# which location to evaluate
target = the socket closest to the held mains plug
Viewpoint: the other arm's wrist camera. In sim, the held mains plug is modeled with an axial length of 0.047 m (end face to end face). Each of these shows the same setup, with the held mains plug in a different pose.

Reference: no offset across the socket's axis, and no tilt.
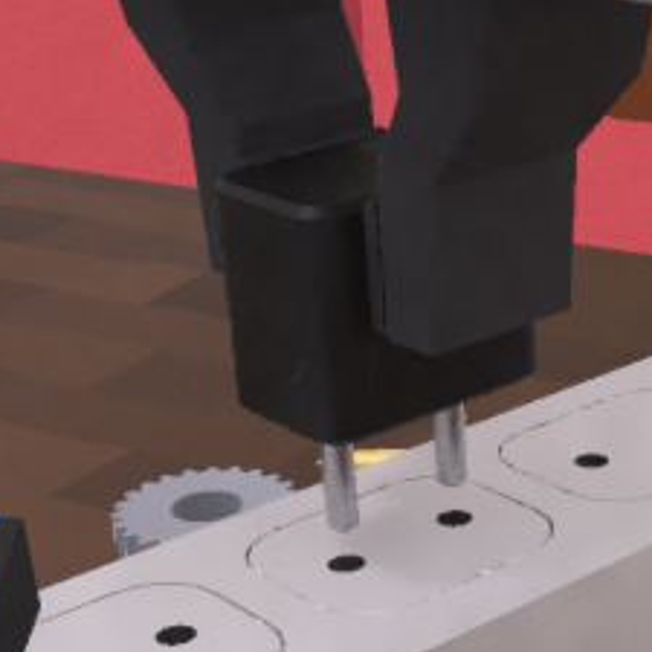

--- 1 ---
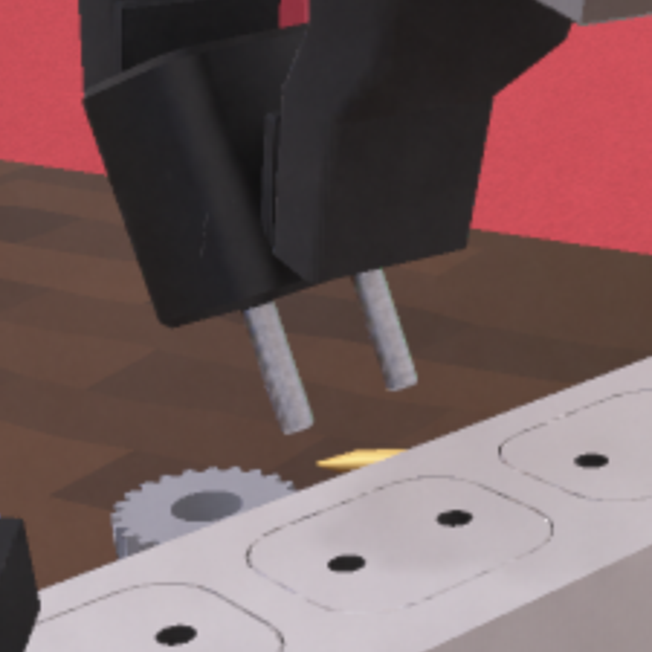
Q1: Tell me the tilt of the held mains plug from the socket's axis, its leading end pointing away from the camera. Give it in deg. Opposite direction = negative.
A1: -17.0
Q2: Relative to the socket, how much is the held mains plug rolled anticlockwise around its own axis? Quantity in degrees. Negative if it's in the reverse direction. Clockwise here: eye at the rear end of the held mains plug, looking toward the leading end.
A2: 7.4
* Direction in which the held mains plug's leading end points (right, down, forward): [0.29, 0.94, 0.20]

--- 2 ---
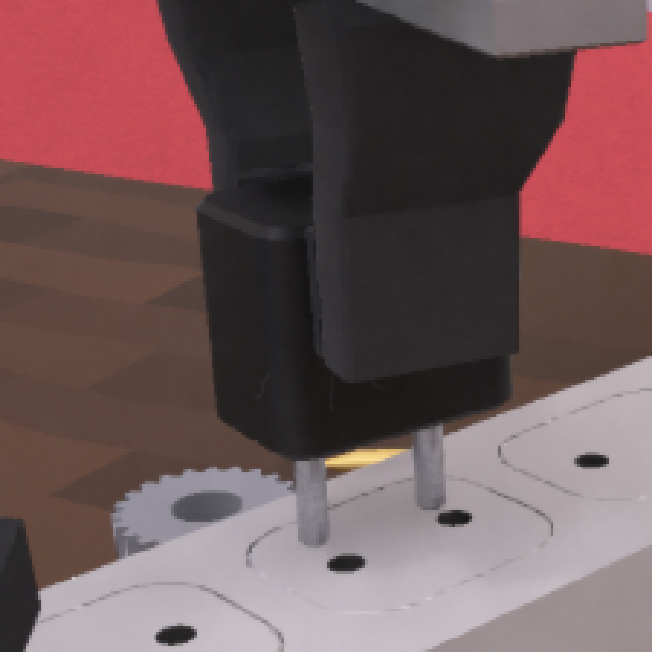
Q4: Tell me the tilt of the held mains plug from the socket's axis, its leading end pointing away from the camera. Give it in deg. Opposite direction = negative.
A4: -1.9
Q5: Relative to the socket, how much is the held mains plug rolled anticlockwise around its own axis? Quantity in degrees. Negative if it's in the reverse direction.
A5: -6.6
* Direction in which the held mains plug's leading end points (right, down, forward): [0.01, 0.90, 0.43]

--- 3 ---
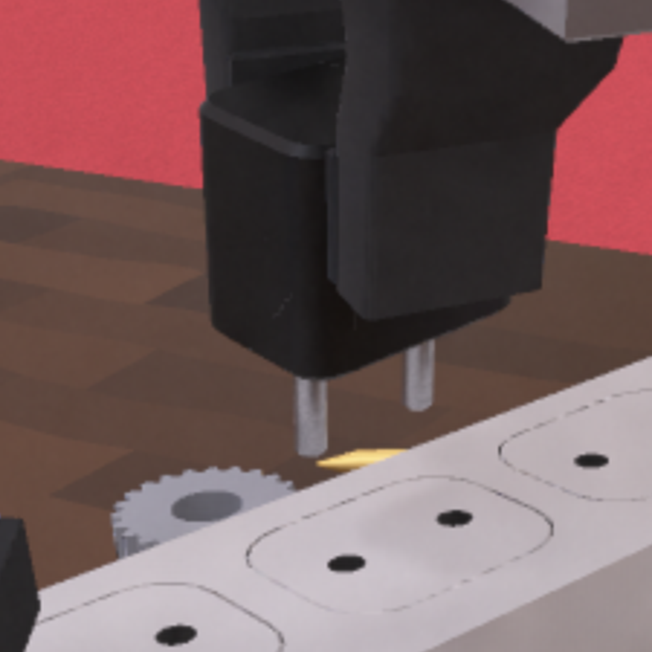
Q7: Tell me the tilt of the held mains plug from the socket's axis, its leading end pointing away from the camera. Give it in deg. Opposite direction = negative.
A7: 7.1
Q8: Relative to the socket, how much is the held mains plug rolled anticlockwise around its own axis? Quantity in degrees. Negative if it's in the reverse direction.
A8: 3.0
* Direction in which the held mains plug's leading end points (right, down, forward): [-0.07, 0.83, 0.55]

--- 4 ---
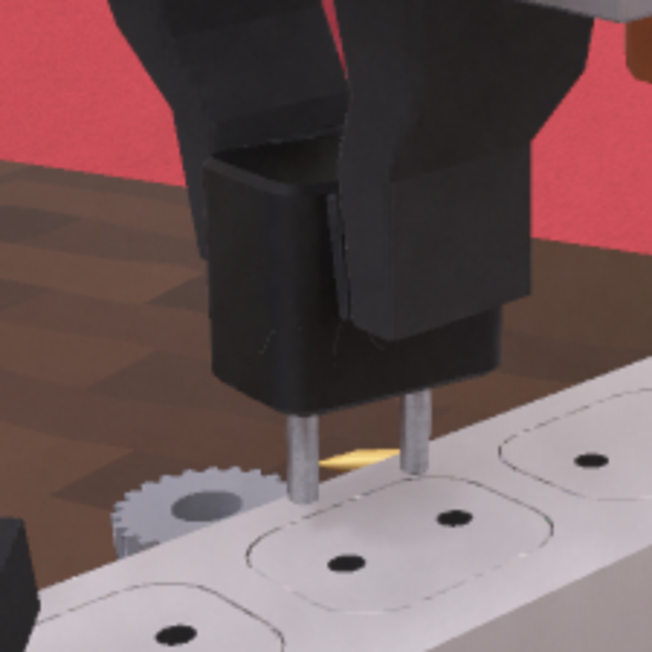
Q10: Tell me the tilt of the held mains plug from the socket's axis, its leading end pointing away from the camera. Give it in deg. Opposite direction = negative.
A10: -2.3
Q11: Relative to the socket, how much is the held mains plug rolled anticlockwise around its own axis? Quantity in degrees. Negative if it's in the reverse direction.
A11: -2.9
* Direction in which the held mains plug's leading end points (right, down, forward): [-0.04, 0.91, 0.41]

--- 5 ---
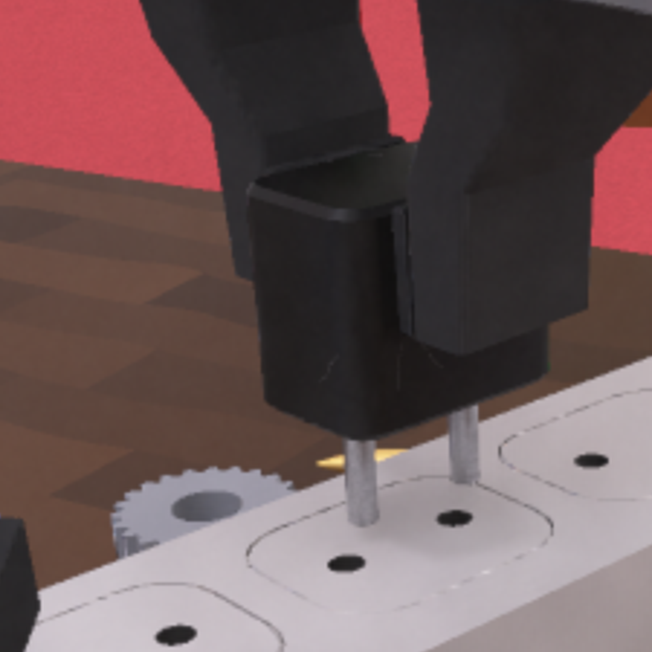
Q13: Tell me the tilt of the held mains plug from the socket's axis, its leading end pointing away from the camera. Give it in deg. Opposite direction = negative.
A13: -1.1
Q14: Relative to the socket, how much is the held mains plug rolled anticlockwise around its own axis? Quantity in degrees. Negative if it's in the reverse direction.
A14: 1.9
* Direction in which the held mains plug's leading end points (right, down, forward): [0.00, 0.90, 0.44]

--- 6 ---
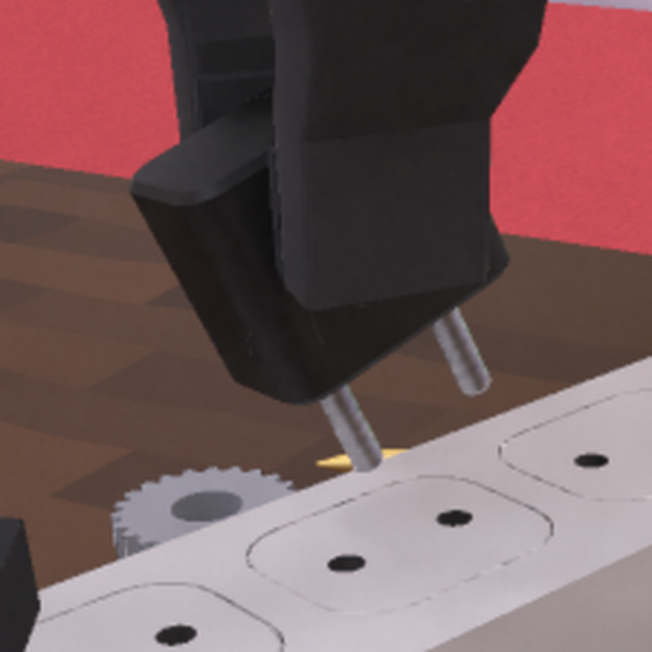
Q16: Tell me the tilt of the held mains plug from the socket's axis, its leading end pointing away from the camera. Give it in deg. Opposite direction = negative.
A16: 4.2
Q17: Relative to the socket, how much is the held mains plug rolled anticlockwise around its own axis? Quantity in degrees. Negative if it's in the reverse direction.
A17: -7.2
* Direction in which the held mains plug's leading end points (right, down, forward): [0.35, 0.78, 0.52]

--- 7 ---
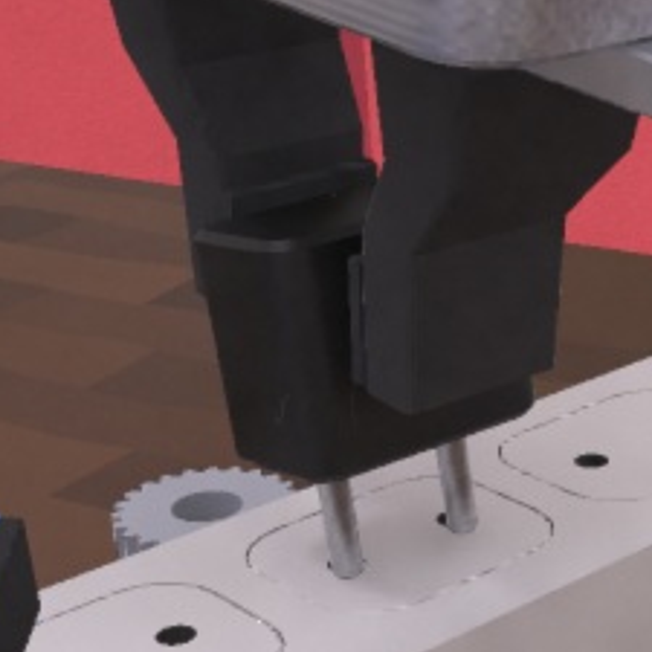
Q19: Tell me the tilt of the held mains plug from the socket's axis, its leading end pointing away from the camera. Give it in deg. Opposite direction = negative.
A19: -6.5
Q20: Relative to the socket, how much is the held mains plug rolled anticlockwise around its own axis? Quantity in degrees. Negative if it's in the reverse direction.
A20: -3.3
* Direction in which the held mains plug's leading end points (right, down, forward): [0.11, 0.93, 0.36]
